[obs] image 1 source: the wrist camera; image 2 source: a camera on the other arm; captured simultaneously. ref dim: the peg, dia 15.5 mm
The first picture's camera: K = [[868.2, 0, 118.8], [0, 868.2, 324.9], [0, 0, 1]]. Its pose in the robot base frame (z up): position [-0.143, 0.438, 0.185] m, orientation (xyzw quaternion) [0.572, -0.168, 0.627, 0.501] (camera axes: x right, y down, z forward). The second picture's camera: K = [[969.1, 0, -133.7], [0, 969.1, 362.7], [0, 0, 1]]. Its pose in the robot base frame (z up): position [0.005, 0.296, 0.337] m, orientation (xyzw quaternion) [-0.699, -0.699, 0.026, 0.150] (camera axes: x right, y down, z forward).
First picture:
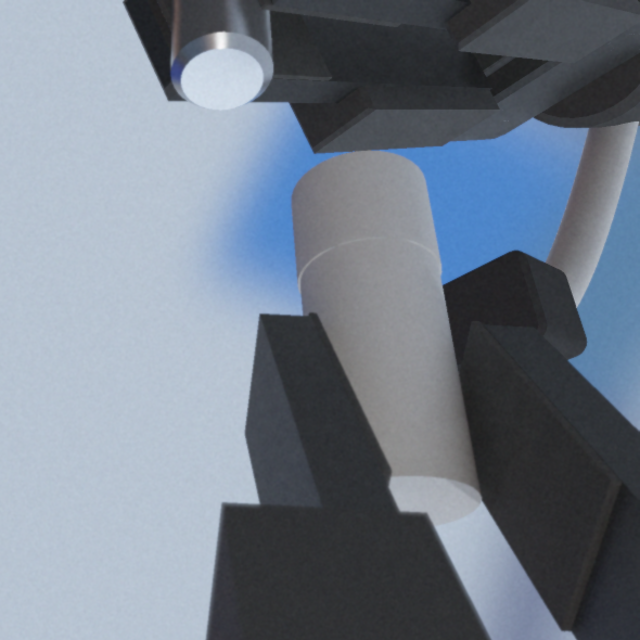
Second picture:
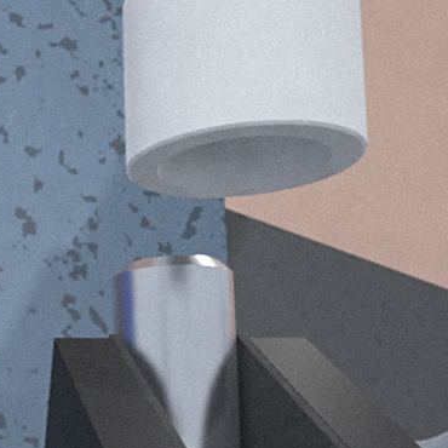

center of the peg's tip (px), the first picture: (222, 80)
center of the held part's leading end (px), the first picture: (357, 194)
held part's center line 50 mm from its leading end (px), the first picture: (393, 467)
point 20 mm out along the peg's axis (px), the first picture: (224, 182)
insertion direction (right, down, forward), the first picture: [0.04, -0.86, 0.51]
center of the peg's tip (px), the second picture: (170, 265)
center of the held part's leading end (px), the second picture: (241, 165)
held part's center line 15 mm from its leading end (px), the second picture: (236, 23)
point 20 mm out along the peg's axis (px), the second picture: (165, 122)
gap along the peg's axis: 2.6 mm
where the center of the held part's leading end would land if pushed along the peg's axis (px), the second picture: (243, 190)
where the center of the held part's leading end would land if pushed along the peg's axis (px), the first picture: (355, 182)
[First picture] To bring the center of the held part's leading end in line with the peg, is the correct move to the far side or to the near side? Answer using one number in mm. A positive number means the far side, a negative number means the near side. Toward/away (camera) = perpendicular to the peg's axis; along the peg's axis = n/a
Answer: -27.6
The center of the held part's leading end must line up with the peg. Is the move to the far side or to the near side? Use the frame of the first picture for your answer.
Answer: near side
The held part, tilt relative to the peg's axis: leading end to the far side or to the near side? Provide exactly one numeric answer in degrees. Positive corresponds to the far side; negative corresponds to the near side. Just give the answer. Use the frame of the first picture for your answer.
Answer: 1
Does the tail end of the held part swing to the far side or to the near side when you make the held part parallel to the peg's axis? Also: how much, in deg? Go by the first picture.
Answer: far side, 1 degree
